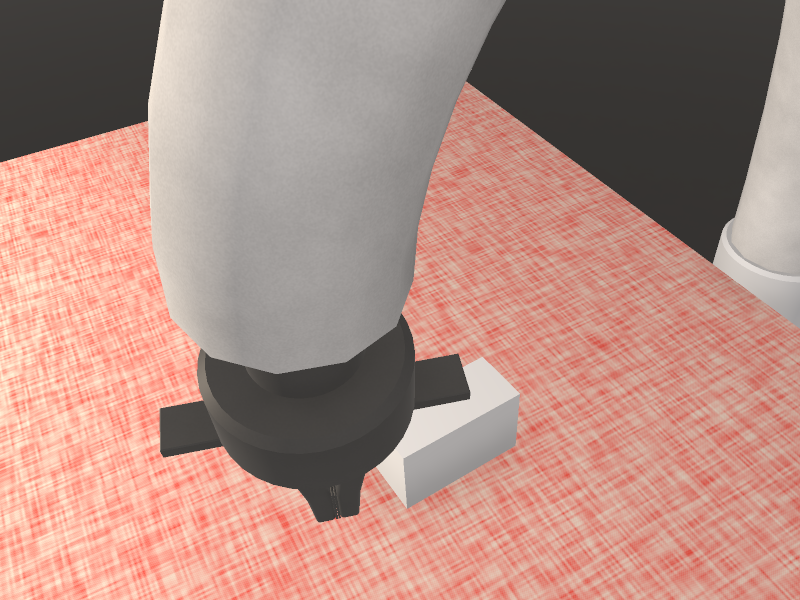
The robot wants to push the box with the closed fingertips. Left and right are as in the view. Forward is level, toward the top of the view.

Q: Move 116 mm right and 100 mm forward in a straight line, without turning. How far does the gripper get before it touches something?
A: All the way
